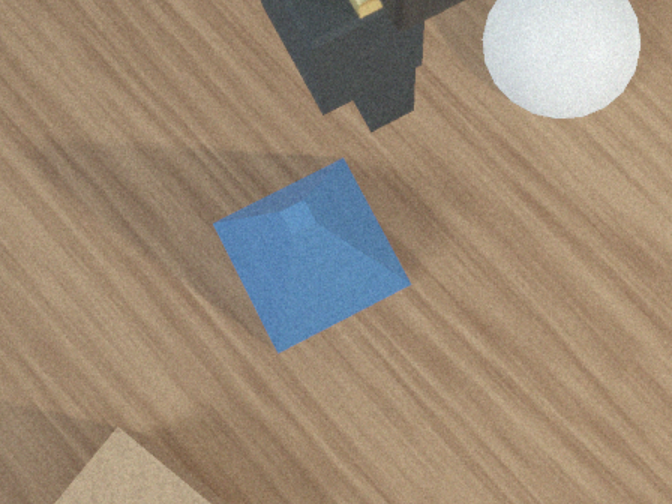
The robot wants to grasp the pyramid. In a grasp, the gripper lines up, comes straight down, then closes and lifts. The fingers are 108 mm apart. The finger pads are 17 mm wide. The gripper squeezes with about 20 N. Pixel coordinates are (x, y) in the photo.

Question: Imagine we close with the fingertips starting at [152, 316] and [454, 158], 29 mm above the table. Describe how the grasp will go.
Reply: It's held firmly, and lifts cleanly.
